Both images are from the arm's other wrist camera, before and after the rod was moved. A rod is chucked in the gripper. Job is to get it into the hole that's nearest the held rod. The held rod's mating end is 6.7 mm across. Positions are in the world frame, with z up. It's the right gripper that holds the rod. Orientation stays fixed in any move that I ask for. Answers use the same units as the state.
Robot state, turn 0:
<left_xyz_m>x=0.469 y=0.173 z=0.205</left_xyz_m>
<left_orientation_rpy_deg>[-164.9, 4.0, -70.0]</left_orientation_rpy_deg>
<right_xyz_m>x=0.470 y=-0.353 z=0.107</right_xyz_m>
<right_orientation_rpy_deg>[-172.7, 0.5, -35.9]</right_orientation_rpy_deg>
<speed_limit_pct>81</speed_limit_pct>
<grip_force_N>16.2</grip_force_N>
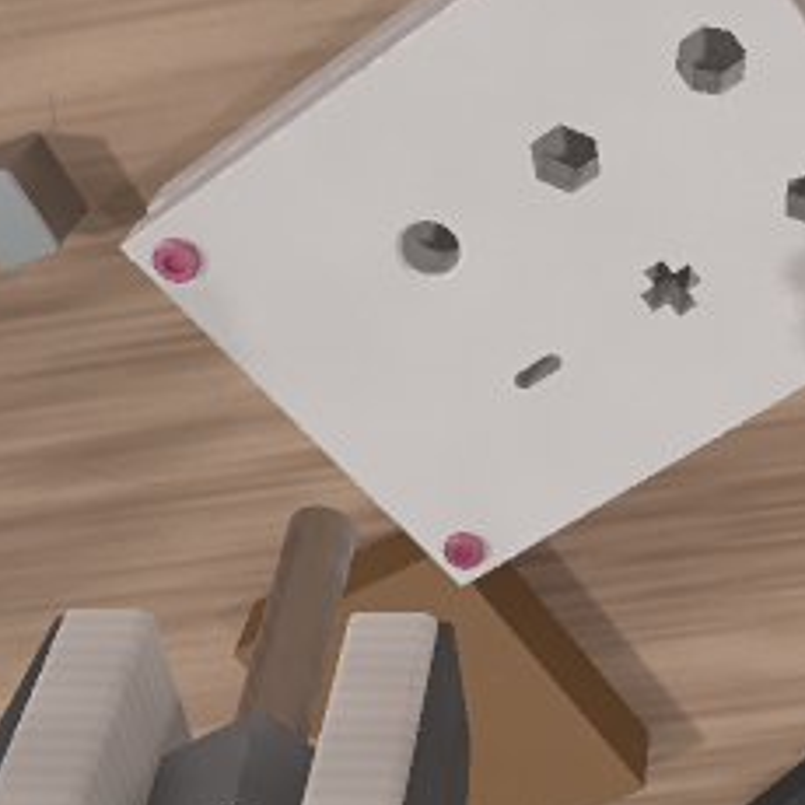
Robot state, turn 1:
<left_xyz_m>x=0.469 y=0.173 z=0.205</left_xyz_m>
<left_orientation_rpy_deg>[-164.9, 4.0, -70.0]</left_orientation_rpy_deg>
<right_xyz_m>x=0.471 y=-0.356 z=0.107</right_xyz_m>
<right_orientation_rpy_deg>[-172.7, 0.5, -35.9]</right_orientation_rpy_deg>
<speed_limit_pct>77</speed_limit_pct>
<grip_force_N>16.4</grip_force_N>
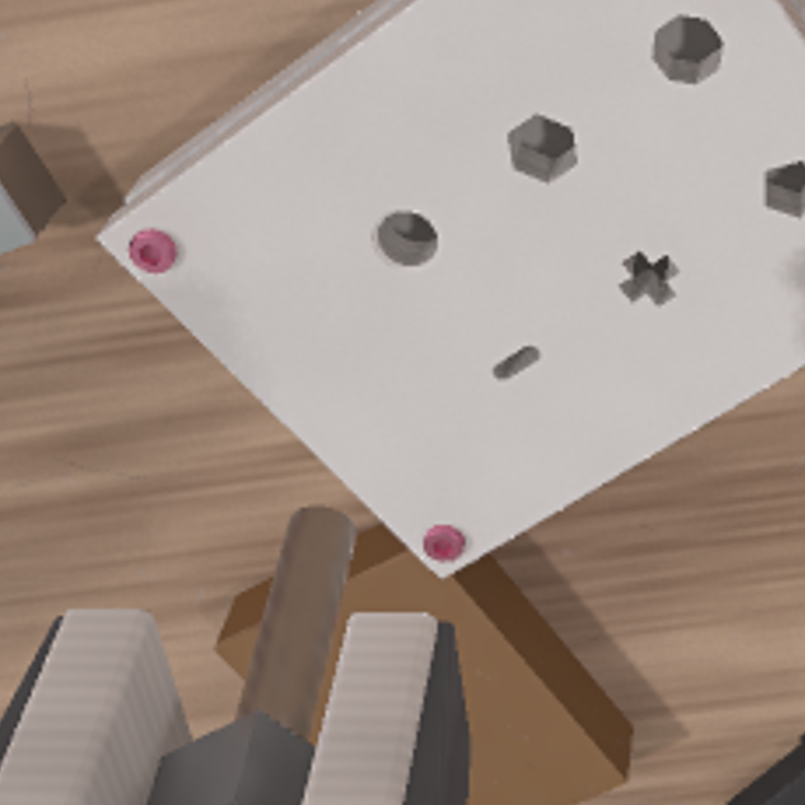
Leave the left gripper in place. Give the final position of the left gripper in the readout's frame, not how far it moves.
x=0.469 y=0.173 z=0.205
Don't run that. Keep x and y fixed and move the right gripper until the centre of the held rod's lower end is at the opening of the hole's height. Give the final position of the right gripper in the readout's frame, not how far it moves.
x=0.471 y=-0.356 z=0.041
